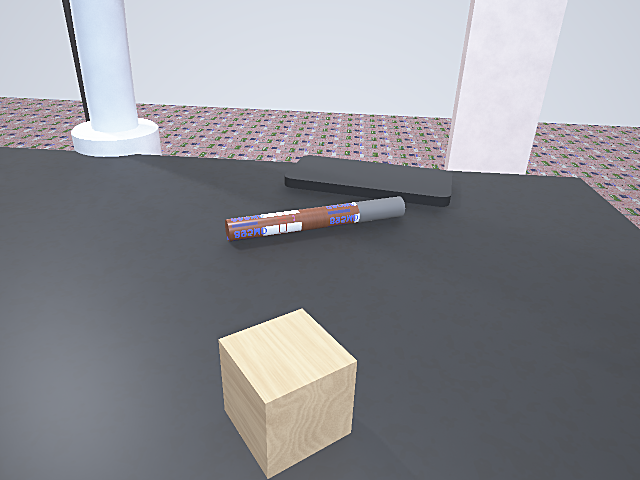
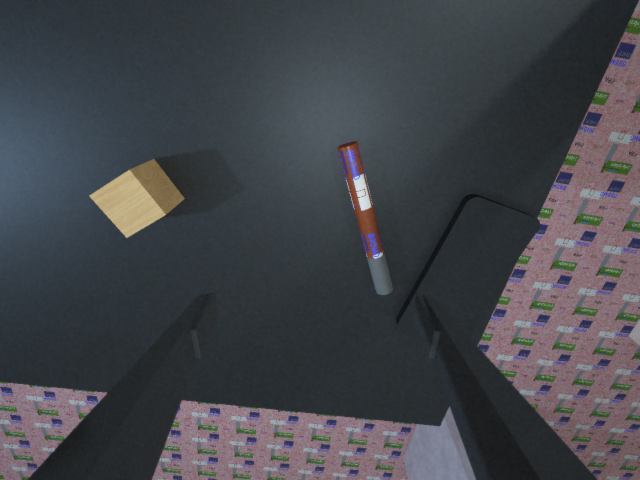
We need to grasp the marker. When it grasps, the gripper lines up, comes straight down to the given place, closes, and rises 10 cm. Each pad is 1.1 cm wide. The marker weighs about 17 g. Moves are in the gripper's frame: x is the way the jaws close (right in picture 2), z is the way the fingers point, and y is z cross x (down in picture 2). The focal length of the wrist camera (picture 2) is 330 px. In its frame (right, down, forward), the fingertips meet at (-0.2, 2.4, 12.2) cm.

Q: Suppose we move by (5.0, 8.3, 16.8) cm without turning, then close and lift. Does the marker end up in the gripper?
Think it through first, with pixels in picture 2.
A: Open fingertips: (330, 270) and (408, 270)
Their height above the table: 0.3 cm
Way in: clear.
The fingers overlap it by 1.3 cm from their tips.
Width at the pads: 1.8 cm
Once gripped, the pads press on it head-on.
Weight: about 17 g
Center of mass: (367, 224), 5.1 cm horizontally from the middle of where it's gripped
The pads can hold that.
Answer: Yes
